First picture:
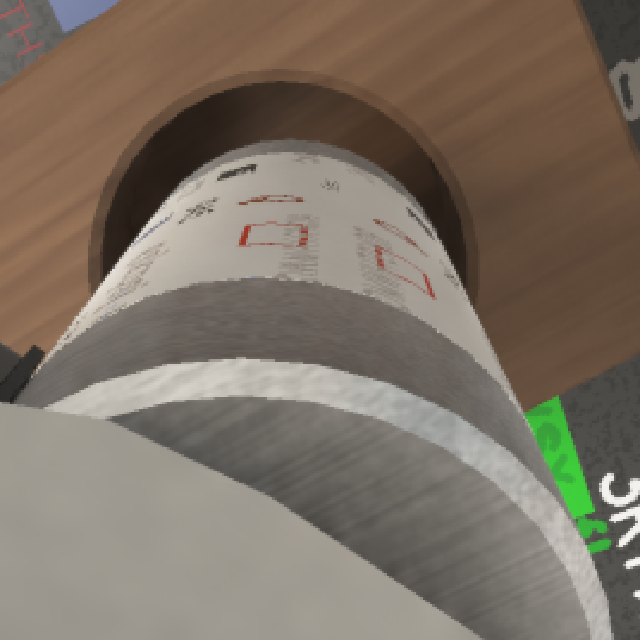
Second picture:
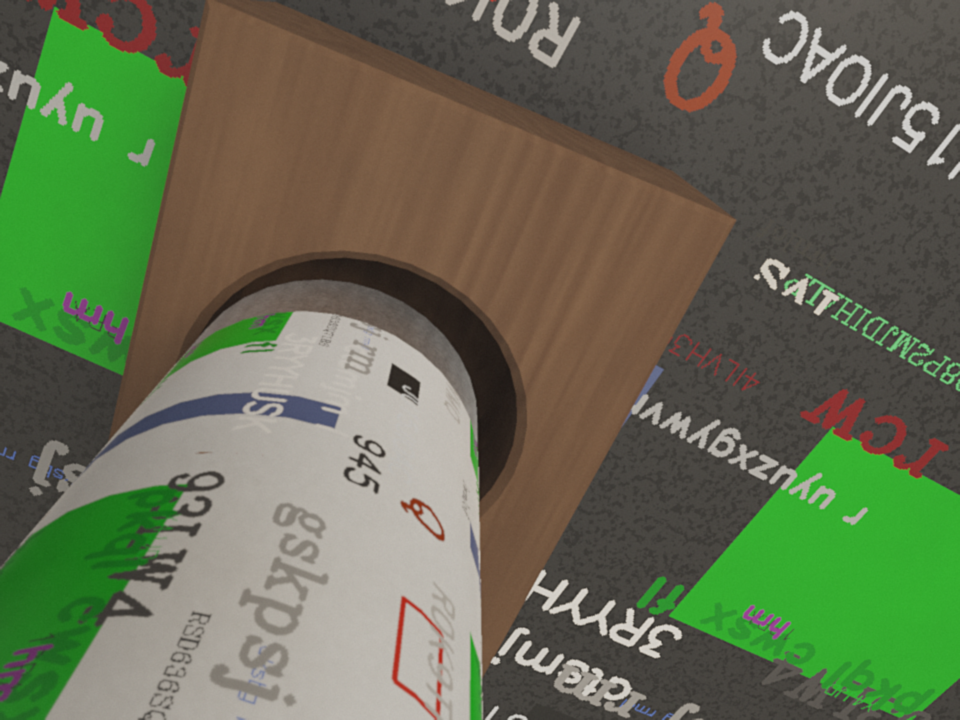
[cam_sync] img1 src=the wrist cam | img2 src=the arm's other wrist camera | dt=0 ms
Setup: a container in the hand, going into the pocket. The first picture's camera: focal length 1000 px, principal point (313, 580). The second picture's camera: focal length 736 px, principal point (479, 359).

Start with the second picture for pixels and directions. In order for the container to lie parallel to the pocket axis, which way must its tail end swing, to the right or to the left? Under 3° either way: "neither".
neither

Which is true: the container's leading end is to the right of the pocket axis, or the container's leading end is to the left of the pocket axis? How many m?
left, 0.0042 m

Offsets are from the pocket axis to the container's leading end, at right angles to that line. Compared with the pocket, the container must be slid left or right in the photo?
Right

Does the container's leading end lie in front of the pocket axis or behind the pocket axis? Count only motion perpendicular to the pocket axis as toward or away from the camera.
in front

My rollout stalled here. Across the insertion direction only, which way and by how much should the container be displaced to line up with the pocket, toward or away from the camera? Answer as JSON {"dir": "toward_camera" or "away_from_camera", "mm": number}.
{"dir": "away_from_camera", "mm": 0.7}
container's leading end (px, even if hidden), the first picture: (292, 308)
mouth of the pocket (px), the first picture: (283, 286)
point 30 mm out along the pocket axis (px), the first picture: (278, 331)
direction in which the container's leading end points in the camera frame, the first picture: [0.01, -0.51, 0.86]
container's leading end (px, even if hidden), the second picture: (332, 414)
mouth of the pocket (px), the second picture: (351, 421)
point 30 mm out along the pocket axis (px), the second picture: (326, 507)
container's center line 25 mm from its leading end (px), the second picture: (308, 483)
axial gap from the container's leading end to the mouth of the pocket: 0.0009 m
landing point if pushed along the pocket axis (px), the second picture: (333, 412)
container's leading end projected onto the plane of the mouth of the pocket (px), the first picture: (292, 307)

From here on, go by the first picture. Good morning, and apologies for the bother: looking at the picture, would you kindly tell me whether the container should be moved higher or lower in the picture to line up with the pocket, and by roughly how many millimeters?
Higher, by 3.9 mm

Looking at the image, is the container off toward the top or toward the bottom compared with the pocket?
It's off toward the bottom of the image.

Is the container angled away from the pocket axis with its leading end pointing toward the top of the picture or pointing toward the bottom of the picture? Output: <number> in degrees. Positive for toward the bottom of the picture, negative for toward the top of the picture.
0
